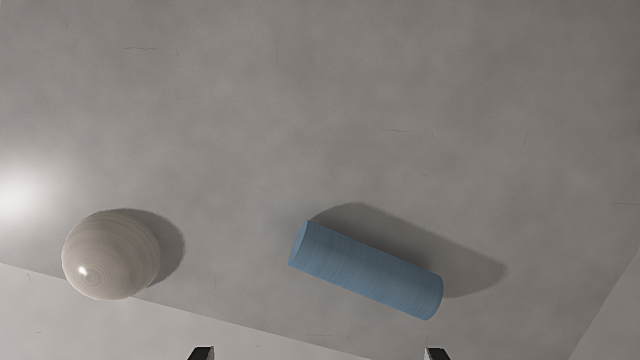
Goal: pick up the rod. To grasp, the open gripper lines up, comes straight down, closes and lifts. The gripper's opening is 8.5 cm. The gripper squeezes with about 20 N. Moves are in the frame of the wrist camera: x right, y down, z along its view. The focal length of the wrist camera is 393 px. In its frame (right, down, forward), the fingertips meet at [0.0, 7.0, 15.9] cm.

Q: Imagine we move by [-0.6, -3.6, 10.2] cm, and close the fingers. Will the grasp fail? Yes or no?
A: Yes

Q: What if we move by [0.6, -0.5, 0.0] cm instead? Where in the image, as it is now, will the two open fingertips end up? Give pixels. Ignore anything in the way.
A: [227, 339] and [438, 340]

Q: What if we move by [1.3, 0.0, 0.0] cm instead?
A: [246, 351] and [456, 352]

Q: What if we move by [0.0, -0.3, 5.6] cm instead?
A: [241, 301] and [397, 302]

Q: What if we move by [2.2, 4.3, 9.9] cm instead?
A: [287, 351] and [417, 351]
